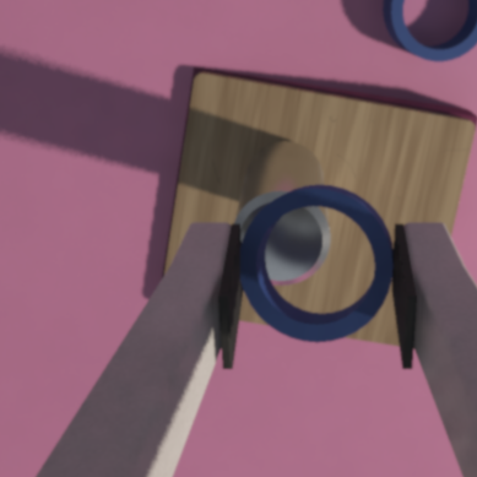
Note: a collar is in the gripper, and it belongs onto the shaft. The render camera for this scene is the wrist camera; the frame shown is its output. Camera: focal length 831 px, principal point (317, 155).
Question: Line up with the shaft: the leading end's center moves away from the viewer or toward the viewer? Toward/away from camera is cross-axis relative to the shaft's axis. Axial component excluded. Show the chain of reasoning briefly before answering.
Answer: Leading end at (320, 257), shaft at (280, 241)
Gap along the axis ≈ 16.4 mm
Pushed straight on, it lands at (318, 235)
Its miss has a component of 6.0 px toward the viewer
Scale that way ≈ 3.86 px/mm
Offset = 6.0 / 3.86 = 1.6 mm
So: Away

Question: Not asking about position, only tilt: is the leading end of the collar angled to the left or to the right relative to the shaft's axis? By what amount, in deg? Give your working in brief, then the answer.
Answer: Leading end at (320, 257)
10 mm back along its center line: (315, 265)
If it were straight, that would be at (321, 273)
The difference has a component of 6.6 px to the left
At about 4.63 px/mm, that's 6.6 / 4.63 = 1.4 mm
Its back end leans asin(1.4 / 10) = 8° that way, so its leading end points to the right
So: Right, 8°

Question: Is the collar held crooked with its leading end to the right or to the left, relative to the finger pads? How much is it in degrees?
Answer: Right, 7°

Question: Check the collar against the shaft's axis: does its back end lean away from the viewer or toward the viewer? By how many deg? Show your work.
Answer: Leading end at (320, 257)
10 mm back along its center line: (315, 265)
If it were straight, that would be at (321, 273)
The difference has a component of 7.7 px toward the viewer
At about 4.38 px/mm, that's 7.7 / 4.38 = 1.8 mm
Its back end leans asin(1.8 / 10) = 10° that way, so its leading end points away from the viewer
So: Toward, 10°

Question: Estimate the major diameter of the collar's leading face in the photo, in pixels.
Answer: 147 px

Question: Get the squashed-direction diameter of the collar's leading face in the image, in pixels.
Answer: 143 px

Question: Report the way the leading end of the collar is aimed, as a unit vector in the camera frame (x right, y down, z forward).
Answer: [0.12, -0.04, 0.99]
